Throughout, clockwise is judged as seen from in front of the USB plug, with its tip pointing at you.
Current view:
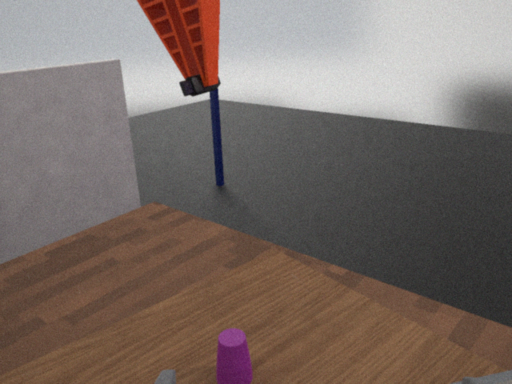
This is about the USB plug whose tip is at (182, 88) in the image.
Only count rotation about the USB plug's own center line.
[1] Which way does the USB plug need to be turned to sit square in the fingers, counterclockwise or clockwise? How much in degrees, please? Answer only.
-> clockwise, 6°
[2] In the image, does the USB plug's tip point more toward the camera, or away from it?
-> toward
